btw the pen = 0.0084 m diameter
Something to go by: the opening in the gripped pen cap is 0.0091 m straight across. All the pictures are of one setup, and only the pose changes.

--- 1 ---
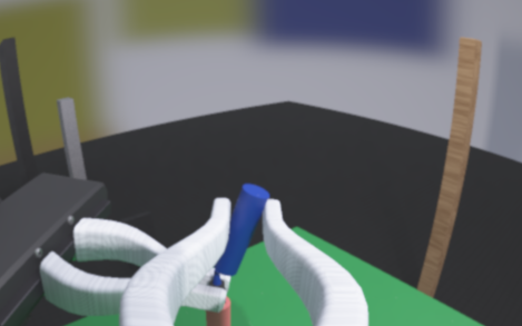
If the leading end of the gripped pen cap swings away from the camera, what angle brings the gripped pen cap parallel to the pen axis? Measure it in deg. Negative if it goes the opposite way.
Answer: -1

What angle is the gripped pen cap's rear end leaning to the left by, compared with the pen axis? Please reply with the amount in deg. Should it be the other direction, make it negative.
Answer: -19

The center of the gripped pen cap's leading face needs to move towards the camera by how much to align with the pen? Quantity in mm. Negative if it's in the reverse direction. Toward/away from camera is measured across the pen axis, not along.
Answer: -6.6
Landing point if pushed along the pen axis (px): (225, 278)

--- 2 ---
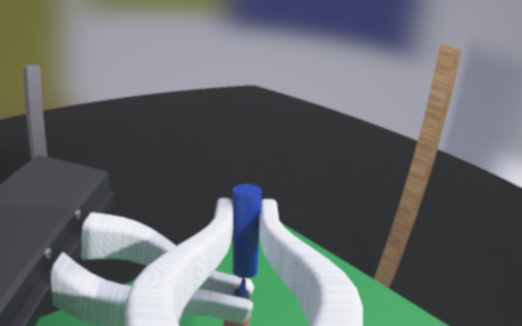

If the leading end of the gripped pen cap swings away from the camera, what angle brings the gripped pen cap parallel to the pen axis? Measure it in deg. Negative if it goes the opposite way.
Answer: 2

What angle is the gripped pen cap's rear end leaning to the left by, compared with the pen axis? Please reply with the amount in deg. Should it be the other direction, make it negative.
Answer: 7

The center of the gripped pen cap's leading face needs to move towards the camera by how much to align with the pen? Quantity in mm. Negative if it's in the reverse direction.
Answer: 2.0
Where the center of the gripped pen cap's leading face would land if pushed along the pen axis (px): (243, 277)

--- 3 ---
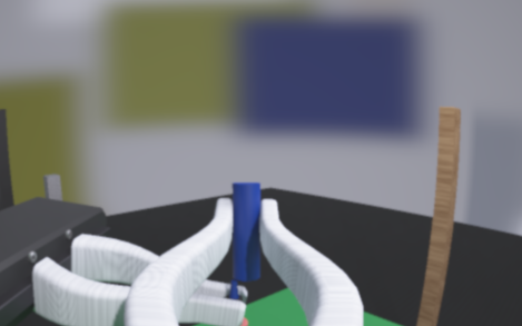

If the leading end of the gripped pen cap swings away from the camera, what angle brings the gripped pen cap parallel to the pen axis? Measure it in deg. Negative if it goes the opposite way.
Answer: 5

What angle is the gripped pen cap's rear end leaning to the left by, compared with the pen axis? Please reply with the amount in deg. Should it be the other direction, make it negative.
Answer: 2

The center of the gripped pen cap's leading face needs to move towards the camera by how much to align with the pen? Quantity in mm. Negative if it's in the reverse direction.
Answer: 2.6
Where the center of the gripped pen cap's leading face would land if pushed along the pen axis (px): (246, 278)

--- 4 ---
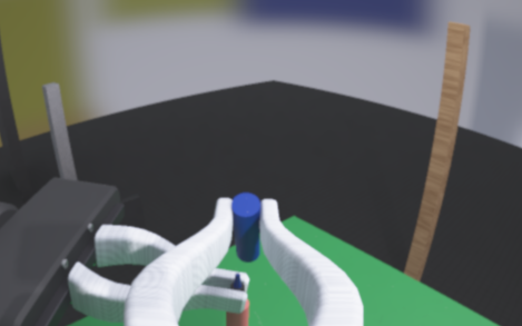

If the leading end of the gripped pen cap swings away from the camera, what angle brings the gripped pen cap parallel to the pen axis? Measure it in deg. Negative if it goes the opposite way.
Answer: -26

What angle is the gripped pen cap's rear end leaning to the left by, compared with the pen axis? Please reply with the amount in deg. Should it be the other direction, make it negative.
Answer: 3

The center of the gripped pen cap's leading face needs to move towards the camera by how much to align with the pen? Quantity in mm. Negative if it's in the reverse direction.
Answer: -0.1
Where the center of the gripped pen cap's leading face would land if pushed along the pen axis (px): (247, 274)

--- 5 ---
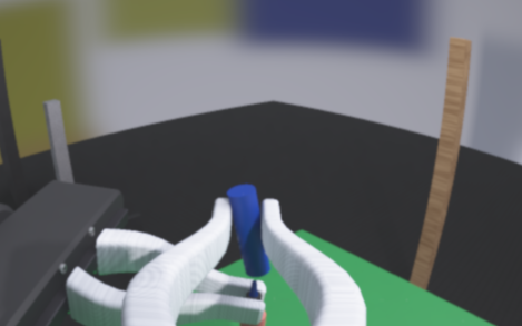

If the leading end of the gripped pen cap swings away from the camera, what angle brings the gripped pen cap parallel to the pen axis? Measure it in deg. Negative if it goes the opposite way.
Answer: -2

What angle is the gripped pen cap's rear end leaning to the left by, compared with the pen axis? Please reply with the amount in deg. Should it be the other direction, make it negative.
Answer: 12

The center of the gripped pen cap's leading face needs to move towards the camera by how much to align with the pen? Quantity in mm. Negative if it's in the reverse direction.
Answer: 1.3
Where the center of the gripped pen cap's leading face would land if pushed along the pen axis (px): (257, 280)

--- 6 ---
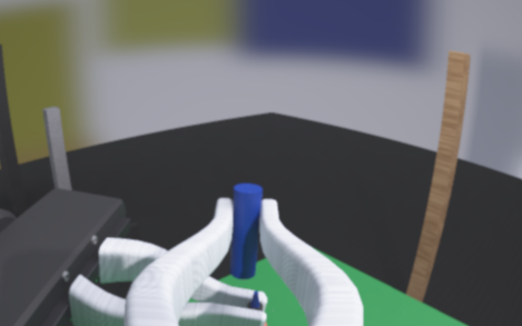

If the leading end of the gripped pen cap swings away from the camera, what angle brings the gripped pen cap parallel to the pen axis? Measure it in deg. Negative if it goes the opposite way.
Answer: 2

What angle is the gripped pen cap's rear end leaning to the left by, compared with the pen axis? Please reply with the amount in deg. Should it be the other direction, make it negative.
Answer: -1
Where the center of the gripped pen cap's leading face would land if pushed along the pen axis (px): (241, 292)
